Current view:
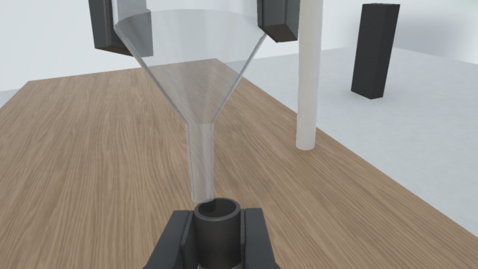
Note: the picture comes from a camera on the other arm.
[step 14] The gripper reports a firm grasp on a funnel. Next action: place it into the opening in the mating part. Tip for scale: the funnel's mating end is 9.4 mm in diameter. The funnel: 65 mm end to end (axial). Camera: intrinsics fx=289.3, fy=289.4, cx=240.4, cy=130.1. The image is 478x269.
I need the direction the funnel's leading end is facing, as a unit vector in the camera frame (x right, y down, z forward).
[0.04, 1.00, 0.09]

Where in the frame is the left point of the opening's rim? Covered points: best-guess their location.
x=198, y=209

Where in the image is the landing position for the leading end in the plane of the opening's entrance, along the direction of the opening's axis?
x=203, y=209

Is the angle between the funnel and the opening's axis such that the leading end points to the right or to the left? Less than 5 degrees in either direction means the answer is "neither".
neither

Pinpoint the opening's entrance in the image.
x=217, y=207

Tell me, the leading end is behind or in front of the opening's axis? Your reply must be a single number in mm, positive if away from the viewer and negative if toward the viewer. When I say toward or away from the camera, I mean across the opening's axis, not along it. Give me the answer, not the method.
-0.4

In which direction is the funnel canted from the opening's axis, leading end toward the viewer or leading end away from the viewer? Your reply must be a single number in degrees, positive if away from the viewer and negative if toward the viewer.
-8.4

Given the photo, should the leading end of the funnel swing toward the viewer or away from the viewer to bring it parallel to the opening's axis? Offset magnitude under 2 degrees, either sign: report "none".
Away

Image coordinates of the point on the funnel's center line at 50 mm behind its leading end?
x=195, y=48

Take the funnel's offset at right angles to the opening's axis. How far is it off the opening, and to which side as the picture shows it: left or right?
4.6 mm to the left

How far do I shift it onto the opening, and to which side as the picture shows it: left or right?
4.6 mm to the right

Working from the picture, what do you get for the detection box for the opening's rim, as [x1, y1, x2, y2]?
[198, 198, 236, 217]

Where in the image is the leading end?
x=203, y=199
